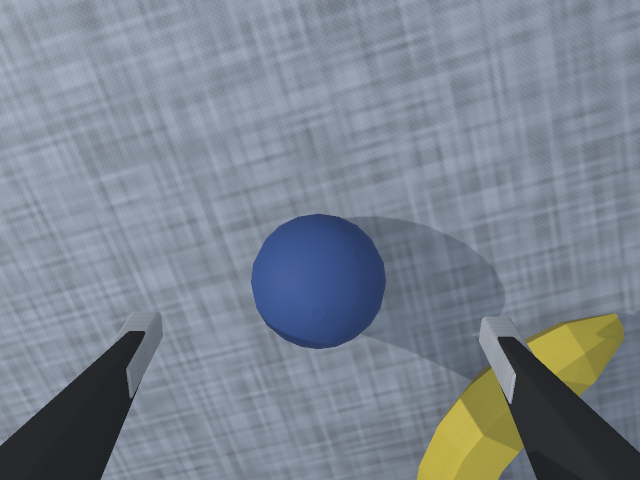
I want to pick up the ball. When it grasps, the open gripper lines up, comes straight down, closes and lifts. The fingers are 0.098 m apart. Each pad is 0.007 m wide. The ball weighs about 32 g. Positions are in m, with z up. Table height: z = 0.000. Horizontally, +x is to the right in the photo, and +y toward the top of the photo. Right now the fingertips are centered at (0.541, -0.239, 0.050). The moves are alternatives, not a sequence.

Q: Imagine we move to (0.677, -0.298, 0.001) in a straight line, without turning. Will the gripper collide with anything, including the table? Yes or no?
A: Yes

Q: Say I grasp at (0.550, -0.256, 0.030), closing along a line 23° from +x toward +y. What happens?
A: It slips out as the fingers close.

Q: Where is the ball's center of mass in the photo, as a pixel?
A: (318, 280)

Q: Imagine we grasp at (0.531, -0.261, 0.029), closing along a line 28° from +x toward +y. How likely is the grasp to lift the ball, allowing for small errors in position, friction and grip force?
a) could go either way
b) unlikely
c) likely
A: b

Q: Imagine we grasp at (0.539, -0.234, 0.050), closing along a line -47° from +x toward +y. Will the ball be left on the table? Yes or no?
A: Yes

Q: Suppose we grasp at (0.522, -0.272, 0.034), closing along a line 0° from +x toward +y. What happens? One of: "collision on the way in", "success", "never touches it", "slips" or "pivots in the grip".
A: never touches it

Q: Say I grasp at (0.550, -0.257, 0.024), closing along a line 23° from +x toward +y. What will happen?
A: It slips out as the fingers close.

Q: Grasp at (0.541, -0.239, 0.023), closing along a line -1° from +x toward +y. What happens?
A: It's held firmly, and lifts cleanly.

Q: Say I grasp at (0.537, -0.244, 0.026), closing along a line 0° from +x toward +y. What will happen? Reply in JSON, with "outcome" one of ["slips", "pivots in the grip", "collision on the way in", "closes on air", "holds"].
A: {"outcome": "holds"}

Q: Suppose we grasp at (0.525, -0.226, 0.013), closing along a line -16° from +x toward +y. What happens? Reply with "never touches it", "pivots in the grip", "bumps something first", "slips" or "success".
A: success

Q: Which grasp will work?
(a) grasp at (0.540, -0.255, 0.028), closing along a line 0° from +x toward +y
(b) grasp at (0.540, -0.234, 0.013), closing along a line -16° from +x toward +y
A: (b)
